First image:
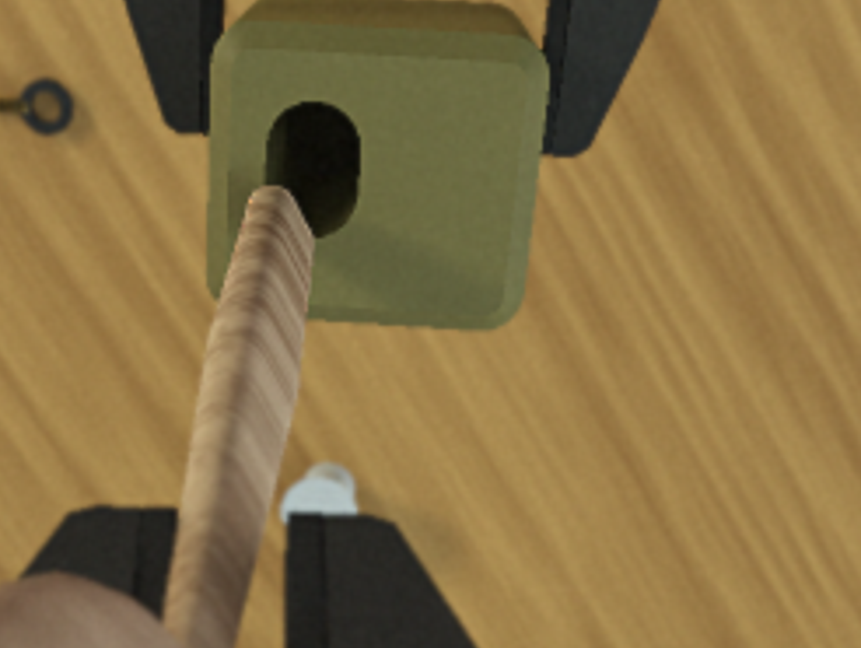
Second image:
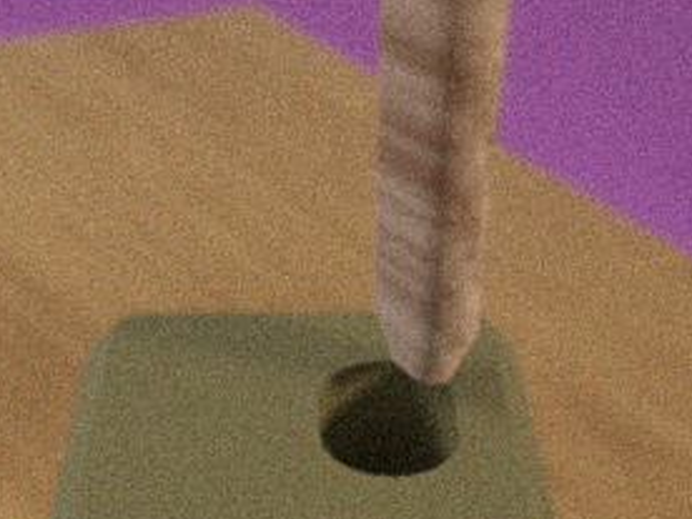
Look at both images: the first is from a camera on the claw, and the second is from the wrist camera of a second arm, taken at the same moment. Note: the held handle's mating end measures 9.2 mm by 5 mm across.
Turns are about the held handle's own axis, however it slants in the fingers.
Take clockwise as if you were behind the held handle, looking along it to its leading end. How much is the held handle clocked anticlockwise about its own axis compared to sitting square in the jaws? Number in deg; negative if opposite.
+30.5

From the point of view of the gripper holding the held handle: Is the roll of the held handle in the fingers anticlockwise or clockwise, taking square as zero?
Anticlockwise
